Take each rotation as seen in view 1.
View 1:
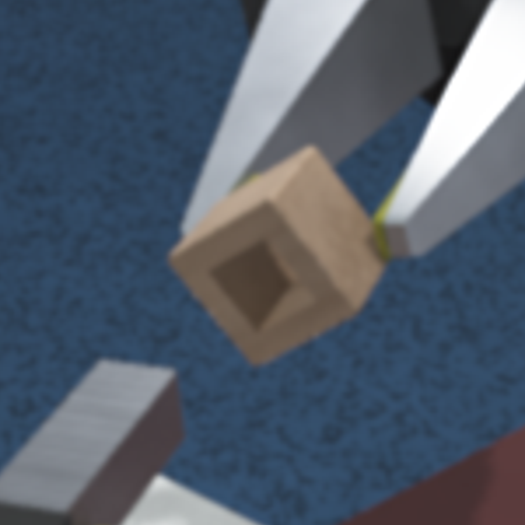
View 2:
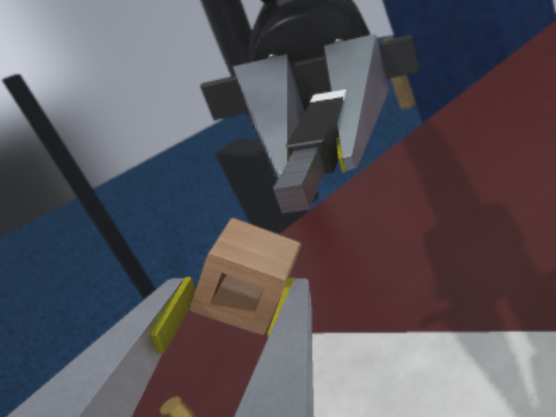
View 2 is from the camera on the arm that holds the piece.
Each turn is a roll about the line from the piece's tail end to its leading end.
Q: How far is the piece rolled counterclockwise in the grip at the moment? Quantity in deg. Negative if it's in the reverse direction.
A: 25
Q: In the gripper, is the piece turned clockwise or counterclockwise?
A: counterclockwise
